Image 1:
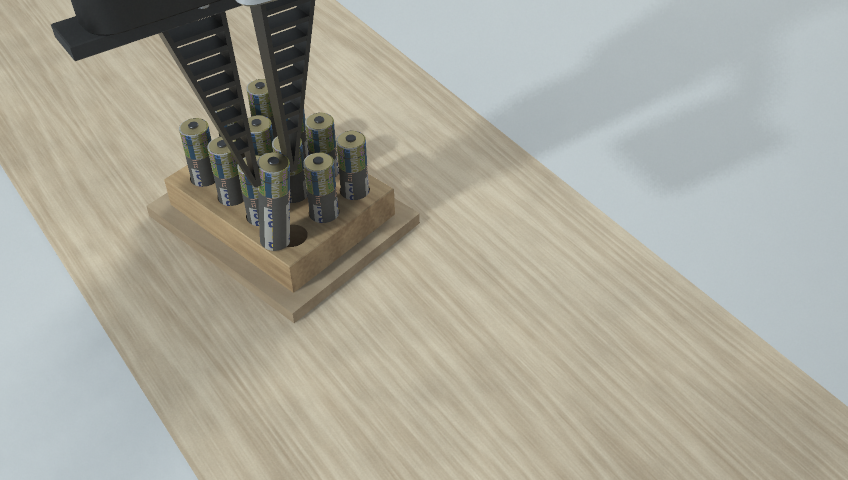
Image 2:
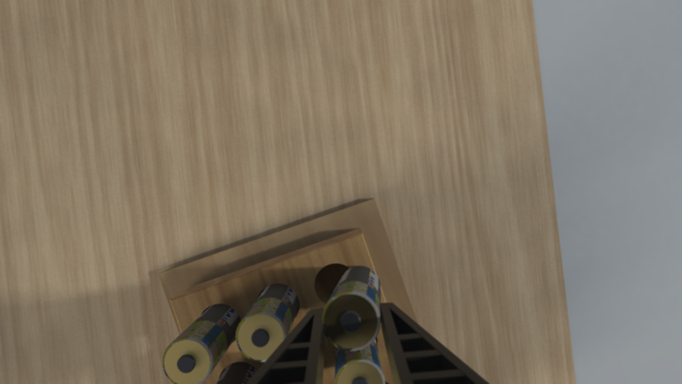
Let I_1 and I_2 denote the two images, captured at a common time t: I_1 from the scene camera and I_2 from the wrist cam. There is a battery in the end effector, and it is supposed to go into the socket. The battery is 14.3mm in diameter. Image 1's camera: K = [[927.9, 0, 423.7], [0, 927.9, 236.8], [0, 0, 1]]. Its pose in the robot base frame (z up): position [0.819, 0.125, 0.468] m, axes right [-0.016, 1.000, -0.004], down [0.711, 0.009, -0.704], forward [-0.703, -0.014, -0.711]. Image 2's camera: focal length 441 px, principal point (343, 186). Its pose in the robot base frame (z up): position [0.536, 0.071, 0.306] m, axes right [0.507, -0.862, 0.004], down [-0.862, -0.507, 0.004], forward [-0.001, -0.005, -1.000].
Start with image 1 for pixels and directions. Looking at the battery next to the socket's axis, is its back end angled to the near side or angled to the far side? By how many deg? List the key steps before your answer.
If it were straight, the battery would be seen about 45° from end-on
It's seen about 44° from end-on
Its back end leans 45 - 44 = 1° to the near side, so its tip points to the far side
Answer: 1° to the near side
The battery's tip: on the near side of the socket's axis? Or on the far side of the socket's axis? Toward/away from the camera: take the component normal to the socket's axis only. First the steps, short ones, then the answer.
Image 1: tip at (275, 240), socket at (291, 235)
Image 2: tip at (360, 286), socket at (335, 284)
Let g be the gap along the axis, d the offset away from image 1's camera, and s the offset to the right in image 1
s ≈ -8.3 mm
In image 1 it looks -1.1 mm out along the axis: 0.71 g + 0.7 d + 0.01 s = -1.1
In image 2 it looks -0.1 mm out along the axis: 0.22 g + 0.95 d - 0.23 s = -0.1
Solving: g = 0.8 mm, d = -2.3 mm
Answer: near side
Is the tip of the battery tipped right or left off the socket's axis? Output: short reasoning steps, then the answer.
Tip at (275, 240)
50 mm back along its center line: (273, 162)
If it were straight, that would be at (261, 161)
The difference has a component of 11.6 px right
At about 2.29 px/mm, that's 11.6 / 2.29 = 5.1 mm
Its back end leans asin(5.1 / 50) = 6° that way, so its tip points left
Answer: left
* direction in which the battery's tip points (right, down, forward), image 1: [-0.10, 0.69, 0.71]
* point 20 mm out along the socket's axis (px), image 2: (335, 299)
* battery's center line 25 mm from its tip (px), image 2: (356, 300)
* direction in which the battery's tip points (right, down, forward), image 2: [0.08, 0.05, 0.99]
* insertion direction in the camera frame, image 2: [0.00, 0.00, 1.00]
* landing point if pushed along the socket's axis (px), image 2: (360, 285)
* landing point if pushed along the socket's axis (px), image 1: (275, 241)
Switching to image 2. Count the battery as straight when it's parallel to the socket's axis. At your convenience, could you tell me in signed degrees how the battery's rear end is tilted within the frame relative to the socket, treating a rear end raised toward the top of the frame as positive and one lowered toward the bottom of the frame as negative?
+3°
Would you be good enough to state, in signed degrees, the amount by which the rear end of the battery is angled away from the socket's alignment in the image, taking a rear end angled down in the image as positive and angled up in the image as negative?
-3°
